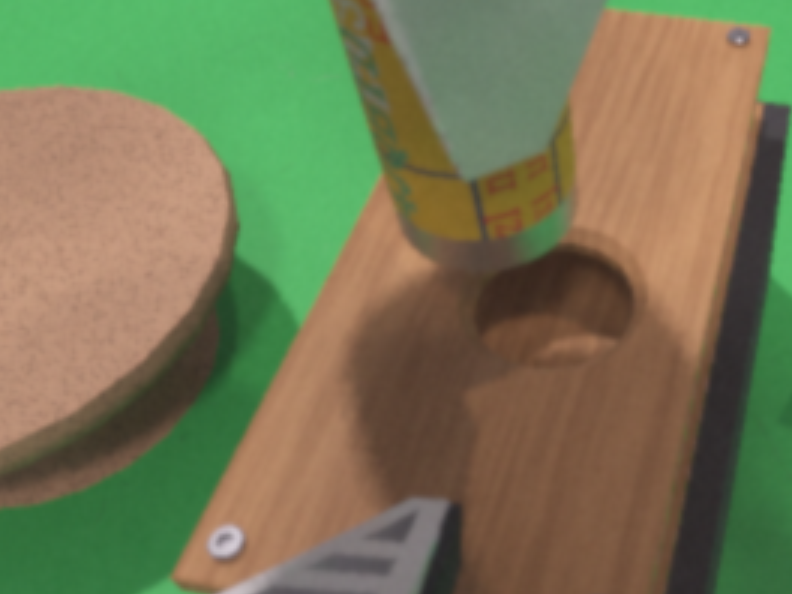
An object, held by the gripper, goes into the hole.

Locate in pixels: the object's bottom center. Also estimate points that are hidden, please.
x=491, y=213
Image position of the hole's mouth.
x=552, y=294
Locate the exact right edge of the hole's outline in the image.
x=633, y=281
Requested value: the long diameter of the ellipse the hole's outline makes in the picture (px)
165 px
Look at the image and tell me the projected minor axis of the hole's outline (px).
126 px
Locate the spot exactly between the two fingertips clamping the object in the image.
x=445, y=68
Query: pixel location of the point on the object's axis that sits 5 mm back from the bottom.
x=485, y=186
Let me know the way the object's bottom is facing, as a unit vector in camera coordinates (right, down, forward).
[0.01, 0.60, 0.80]
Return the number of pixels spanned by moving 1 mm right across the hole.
6.6
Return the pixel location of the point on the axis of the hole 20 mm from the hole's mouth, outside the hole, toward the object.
x=539, y=200
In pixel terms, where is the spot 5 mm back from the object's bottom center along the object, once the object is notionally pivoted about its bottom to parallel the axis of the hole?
x=485, y=186
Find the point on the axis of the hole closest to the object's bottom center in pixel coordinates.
x=538, y=196
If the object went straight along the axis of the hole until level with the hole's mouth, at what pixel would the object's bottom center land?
x=510, y=311
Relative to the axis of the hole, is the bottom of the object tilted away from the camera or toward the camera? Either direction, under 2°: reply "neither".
neither
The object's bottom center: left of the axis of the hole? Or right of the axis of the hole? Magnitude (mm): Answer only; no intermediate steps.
left, 6.7 mm
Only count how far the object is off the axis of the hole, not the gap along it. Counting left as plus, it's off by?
6.7 mm
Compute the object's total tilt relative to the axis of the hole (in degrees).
0°
